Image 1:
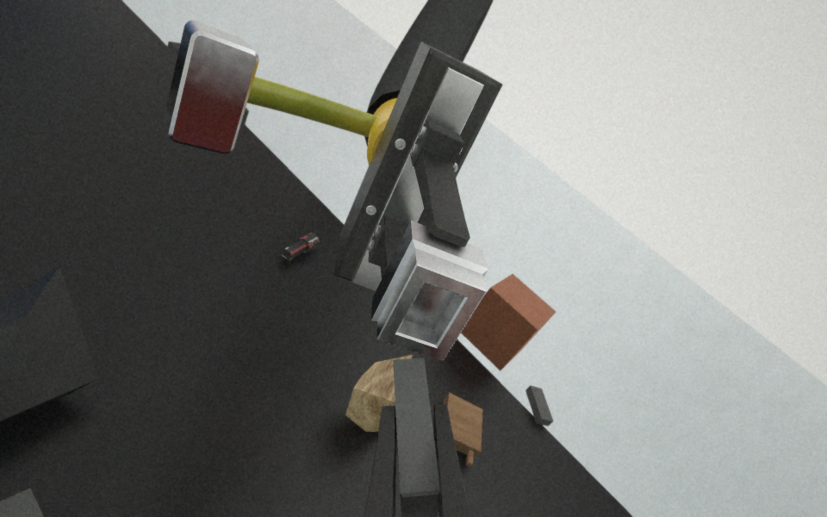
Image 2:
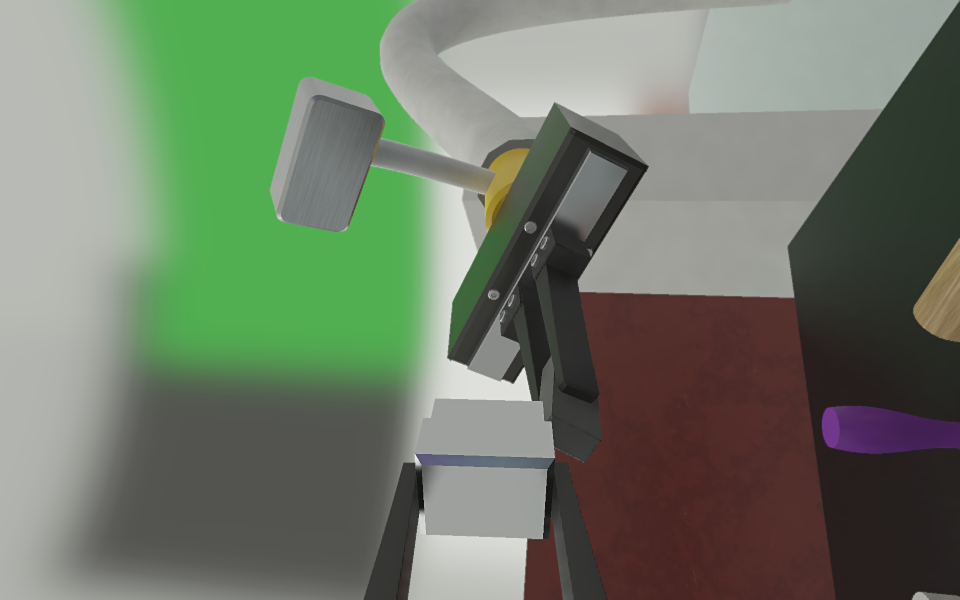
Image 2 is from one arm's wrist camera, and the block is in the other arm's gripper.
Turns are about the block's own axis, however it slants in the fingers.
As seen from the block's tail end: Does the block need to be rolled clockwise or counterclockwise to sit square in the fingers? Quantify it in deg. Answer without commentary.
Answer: 0.3 degrees counterclockwise

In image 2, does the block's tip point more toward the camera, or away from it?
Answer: Toward
